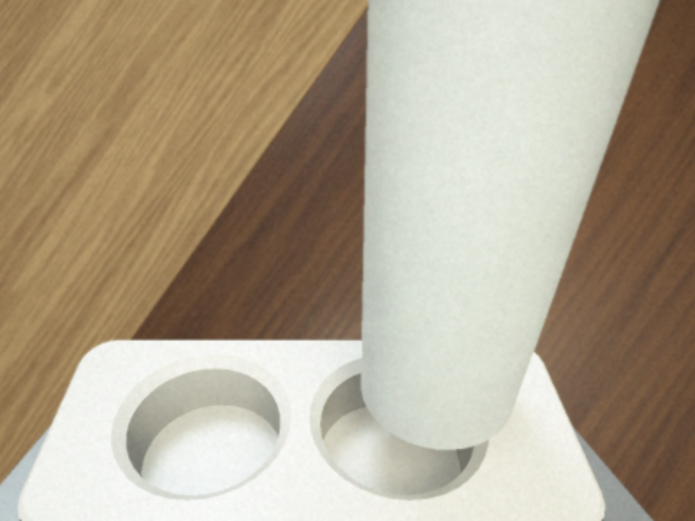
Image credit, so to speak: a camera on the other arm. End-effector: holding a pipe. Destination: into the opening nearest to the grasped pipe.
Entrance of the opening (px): (397, 418)
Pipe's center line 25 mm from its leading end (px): (454, 276)
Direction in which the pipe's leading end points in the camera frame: [0.06, 0.72, 0.69]
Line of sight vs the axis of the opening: 38°
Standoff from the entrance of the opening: 2.1 mm
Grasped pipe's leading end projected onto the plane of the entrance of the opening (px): (433, 393)
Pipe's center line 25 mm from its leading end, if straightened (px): (464, 276)

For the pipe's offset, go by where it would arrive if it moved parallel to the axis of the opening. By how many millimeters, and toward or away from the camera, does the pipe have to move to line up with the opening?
7.7 mm toward the camera.

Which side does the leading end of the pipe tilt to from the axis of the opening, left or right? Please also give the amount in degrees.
3° right
